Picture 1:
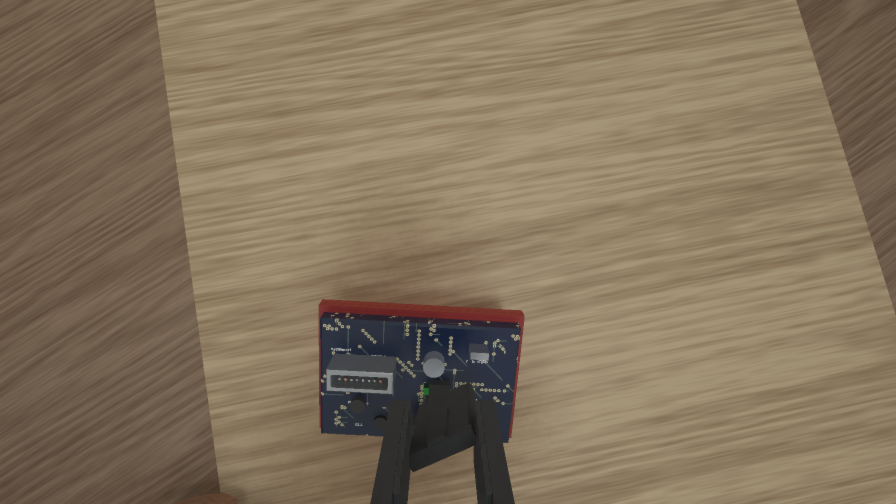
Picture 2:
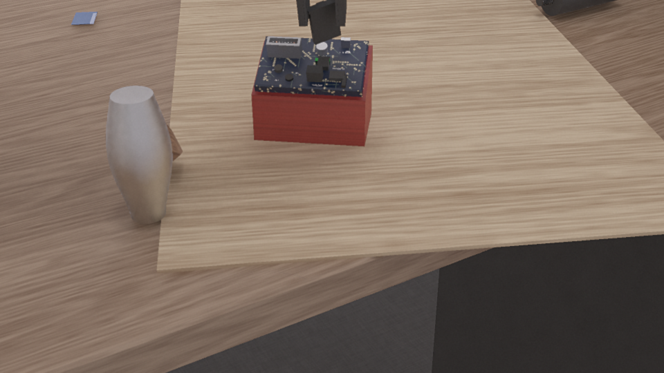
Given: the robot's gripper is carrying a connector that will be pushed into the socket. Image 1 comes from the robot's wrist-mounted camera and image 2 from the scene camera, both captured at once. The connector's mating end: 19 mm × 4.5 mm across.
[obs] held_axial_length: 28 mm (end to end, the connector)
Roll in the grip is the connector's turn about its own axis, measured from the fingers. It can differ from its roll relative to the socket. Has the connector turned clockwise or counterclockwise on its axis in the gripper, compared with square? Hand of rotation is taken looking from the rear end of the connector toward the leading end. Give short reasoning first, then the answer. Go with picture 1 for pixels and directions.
Across its leading end, its midline runs from (421, 410) to (472, 387)
Square in the fingers, that would run from (418, 397) to (476, 399)
So it's rolled about 28° counterclockwise
Answer: Counterclockwise
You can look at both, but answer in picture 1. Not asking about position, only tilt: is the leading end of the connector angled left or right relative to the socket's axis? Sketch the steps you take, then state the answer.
Leading end at (447, 398)
20 mm back along its center line: (443, 434)
If it were straight, that would be at (447, 437)
The difference has a component of 5.1 px left
At about 3.47 px/mm, that's 5.1 / 3.47 = 1.5 mm
Its rear end leans asin(1.5 / 20) = 4° that way, so its leading end points right
Answer: Right
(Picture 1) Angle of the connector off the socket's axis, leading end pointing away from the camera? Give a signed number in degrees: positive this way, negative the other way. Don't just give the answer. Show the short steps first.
If it were straight, the connector would be seen about 32° from end-on
It's seen about 29° from end-on
Its rear end leans 32 - 29 = 3° toward the camera, so its leading end points away from the camera
Answer: 3
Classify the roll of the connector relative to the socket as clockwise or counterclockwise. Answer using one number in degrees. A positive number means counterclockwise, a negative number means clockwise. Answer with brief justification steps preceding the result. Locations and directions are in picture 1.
Across its leading end, its midline runs from (421, 410) to (472, 387)
Matched to the socket, that would run from (418, 396) to (475, 401)
So it's rolled about 32° counterclockwise
Answer: 32
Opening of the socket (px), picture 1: (359, 382)
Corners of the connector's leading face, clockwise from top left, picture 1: (418, 404), (469, 381), (475, 392), (425, 416)
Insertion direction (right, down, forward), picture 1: [0.00, -0.25, 0.97]
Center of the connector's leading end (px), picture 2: (327, 38)
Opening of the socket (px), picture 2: (283, 40)
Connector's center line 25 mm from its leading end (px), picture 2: (322, 8)
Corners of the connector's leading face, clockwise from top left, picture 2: (312, 41), (338, 31), (341, 35), (315, 45)
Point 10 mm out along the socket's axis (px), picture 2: (282, 29)
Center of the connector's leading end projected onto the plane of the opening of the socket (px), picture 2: (327, 44)
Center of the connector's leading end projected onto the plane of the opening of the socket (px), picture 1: (446, 390)
